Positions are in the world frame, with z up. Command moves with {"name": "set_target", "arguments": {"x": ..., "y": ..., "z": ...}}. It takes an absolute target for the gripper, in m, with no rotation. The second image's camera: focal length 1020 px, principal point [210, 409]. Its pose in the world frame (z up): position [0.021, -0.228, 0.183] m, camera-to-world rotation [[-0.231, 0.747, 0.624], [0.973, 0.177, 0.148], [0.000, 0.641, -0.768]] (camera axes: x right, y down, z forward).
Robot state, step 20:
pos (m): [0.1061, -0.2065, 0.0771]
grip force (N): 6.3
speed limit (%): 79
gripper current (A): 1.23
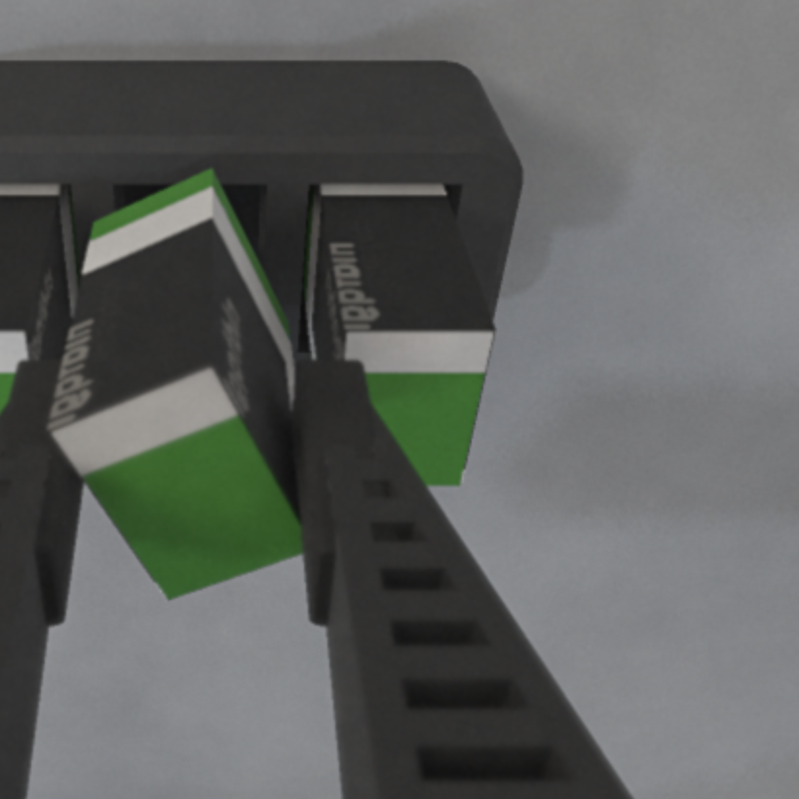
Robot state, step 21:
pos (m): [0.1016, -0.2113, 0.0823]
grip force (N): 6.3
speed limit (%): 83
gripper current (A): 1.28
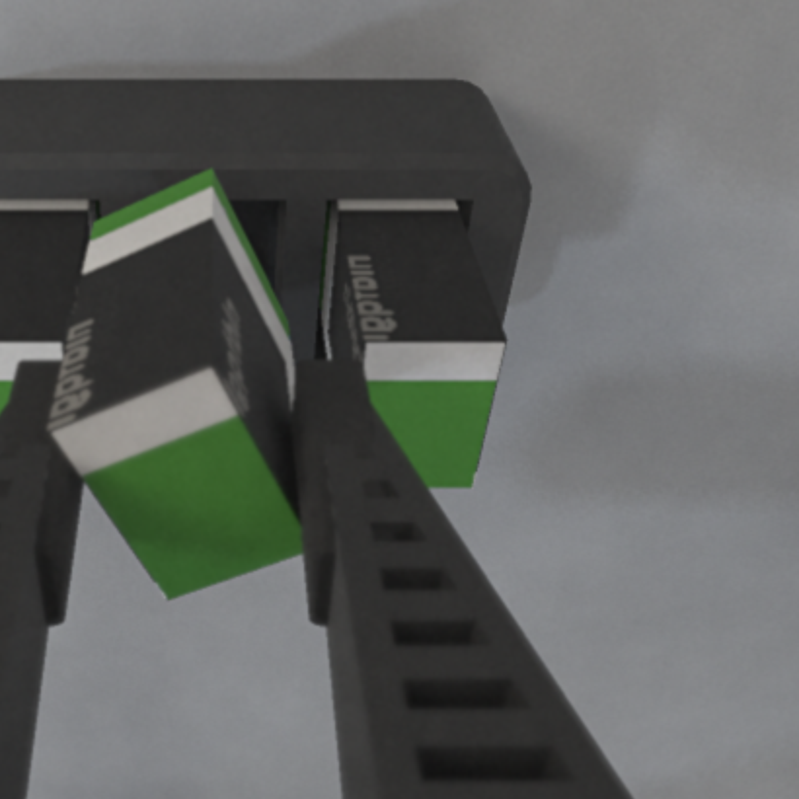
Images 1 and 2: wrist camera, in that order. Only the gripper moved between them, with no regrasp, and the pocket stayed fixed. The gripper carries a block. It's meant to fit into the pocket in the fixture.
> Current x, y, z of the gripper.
[0.1016, -0.2113, 0.0823]
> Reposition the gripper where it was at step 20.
{"name": "set_target", "arguments": {"x": 0.1061, "y": -0.2065, "z": 0.0771}}
